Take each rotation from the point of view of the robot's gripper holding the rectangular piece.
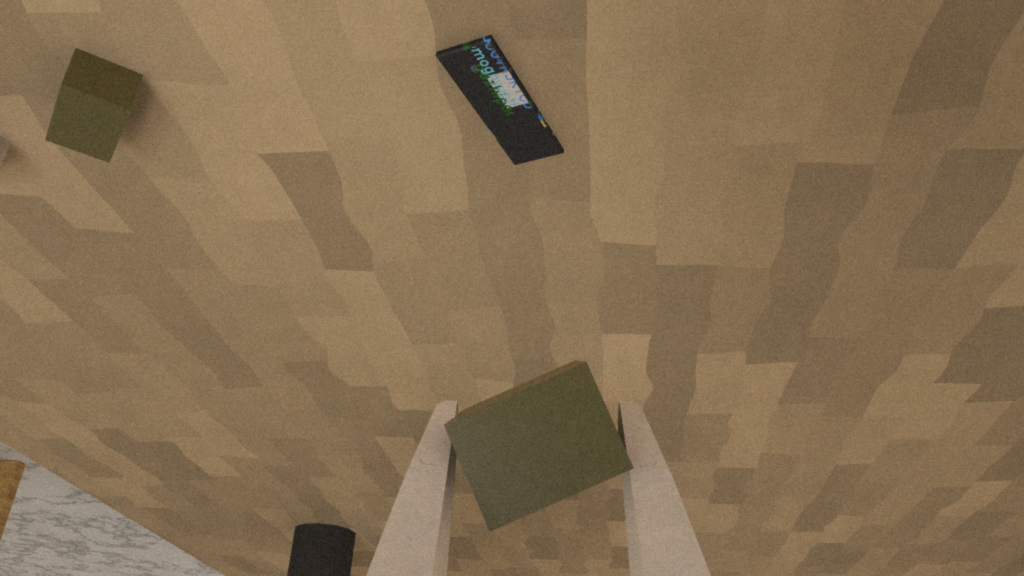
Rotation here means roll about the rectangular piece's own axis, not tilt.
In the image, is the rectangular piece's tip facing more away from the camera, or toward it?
away
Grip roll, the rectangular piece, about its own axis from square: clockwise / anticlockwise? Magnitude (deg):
anticlockwise, 24°
